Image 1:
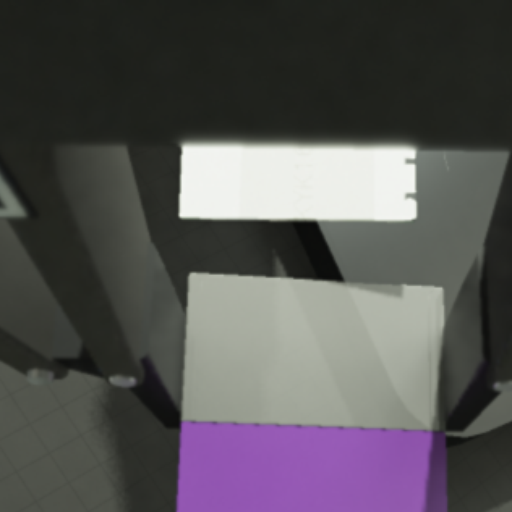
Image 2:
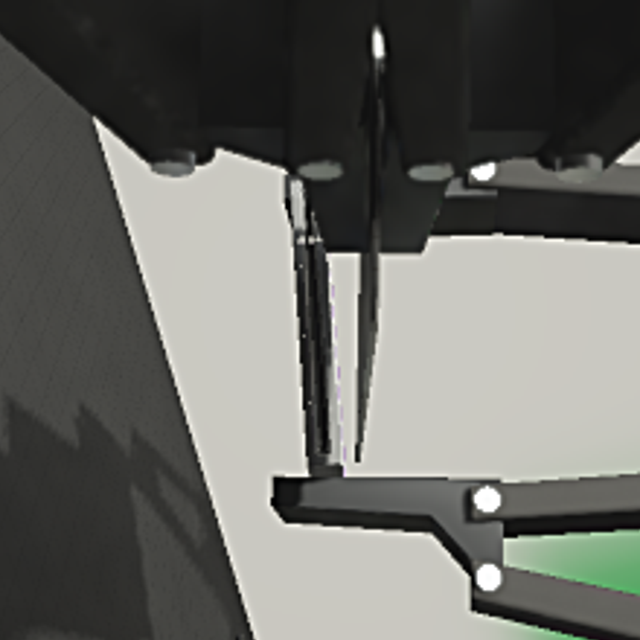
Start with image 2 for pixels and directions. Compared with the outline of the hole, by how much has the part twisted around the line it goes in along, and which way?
Clockwise, 5.3°.
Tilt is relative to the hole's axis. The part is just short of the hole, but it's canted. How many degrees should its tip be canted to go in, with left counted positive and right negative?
-2.2°
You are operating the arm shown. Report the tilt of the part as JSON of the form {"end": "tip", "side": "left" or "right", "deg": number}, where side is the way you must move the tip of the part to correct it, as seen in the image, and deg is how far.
{"end": "tip", "side": "right", "deg": 2.2}
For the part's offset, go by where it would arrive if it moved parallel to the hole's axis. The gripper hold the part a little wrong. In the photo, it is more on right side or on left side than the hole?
Right side
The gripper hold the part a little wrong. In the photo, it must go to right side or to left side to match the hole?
Left side
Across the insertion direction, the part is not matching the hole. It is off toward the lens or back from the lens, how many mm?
Toward the lens, 5.7 mm.
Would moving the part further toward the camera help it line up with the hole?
No
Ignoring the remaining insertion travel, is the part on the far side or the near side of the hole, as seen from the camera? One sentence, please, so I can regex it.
It is on the near side.
